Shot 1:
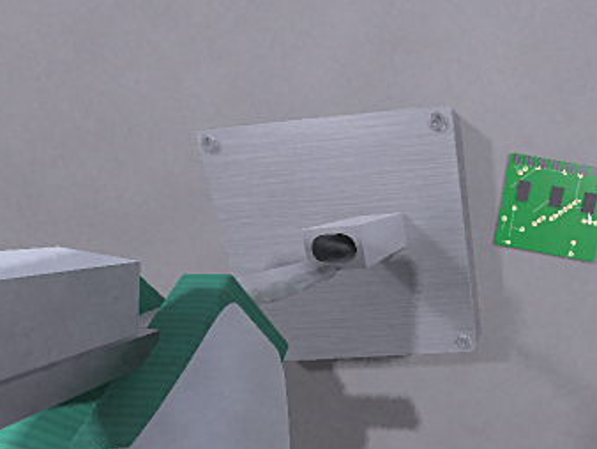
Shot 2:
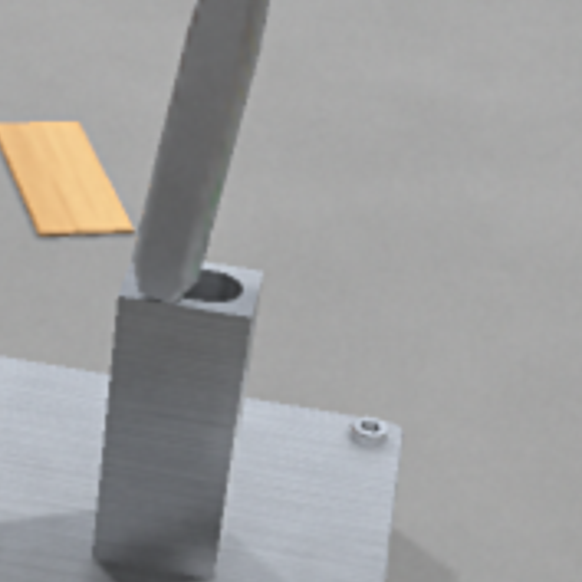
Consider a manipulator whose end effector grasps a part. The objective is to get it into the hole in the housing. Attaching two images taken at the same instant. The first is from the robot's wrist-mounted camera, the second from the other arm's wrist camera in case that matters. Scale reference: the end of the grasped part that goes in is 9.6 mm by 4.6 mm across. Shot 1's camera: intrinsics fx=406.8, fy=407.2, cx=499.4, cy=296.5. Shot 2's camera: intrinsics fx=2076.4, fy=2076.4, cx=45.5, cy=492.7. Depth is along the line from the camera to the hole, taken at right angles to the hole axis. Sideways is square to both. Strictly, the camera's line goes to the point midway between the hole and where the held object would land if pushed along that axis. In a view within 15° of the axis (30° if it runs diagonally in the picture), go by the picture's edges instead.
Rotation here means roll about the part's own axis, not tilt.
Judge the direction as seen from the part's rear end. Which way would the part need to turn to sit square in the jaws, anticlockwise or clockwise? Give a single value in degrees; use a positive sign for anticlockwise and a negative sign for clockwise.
10
